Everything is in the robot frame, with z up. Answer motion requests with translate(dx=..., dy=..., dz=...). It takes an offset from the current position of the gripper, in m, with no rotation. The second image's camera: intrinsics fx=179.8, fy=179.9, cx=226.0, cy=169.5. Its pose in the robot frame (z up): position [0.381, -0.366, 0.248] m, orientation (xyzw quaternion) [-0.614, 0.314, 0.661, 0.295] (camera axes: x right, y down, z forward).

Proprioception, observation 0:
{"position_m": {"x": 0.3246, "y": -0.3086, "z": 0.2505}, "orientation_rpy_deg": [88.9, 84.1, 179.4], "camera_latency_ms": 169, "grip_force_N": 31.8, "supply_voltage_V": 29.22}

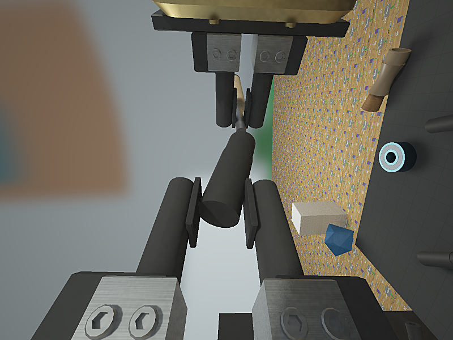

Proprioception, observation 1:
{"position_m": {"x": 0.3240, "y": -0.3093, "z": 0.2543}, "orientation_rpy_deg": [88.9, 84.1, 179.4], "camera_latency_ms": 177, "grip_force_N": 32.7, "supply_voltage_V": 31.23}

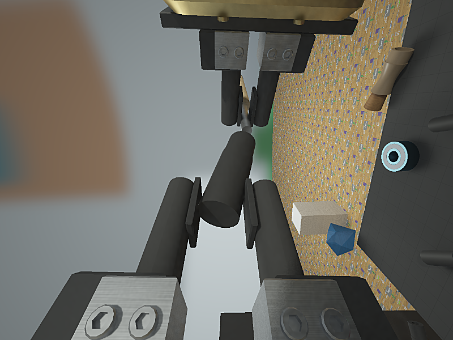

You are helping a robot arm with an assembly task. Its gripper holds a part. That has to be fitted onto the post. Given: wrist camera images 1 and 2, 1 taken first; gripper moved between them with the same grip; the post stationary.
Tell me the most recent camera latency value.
177 ms
